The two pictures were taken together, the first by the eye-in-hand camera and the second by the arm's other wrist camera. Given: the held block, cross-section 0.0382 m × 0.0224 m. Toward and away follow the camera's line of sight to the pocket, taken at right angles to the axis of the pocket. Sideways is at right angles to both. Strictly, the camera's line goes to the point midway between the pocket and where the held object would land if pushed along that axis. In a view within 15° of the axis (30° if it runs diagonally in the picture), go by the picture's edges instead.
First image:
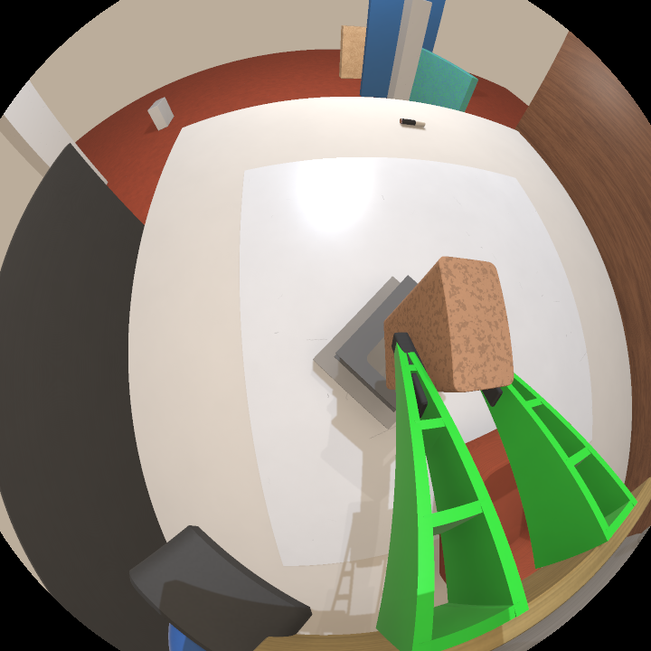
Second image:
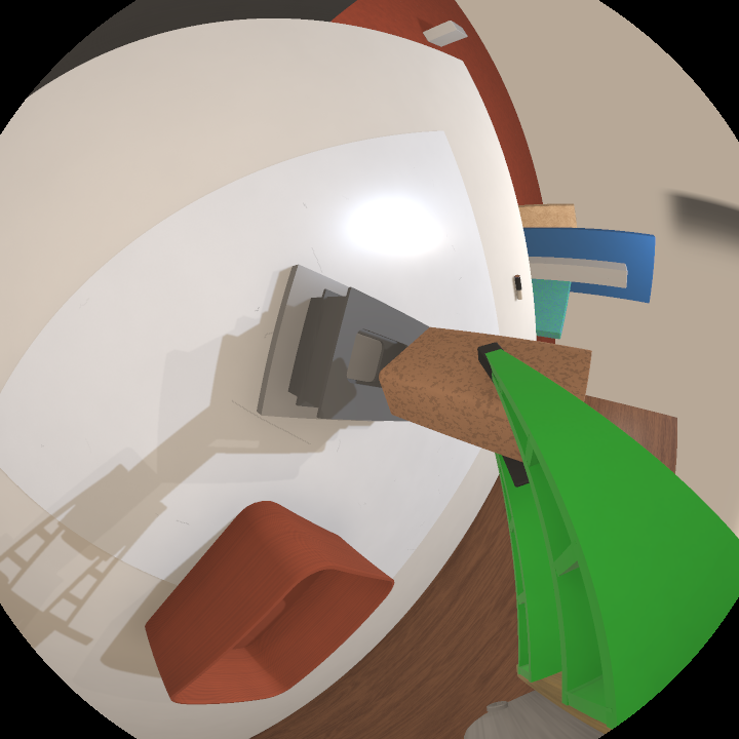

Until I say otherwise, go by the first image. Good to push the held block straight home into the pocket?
Not yet. Turn the held block 44° clockwise, as seen from its rear end. Move the held block 0.0036 m up in the image and 0.0077 m farther from the camera. Then guide it straight in.
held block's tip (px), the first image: [404, 353]
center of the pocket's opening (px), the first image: [399, 348]
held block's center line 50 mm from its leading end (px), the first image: [450, 333]
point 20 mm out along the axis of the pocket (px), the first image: [410, 343]
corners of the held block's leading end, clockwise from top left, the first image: [383, 318], [420, 319], [425, 387], [386, 389]
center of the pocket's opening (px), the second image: [381, 362]
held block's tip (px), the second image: [413, 369]
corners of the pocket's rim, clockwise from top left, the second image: [358, 326], [410, 346], [399, 391], [344, 382]
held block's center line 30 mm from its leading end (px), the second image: [478, 384]
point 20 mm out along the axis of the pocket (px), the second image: [412, 369]
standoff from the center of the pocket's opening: 0.0266 m
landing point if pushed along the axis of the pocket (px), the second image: [370, 359]
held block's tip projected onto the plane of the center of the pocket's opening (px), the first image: [391, 358]
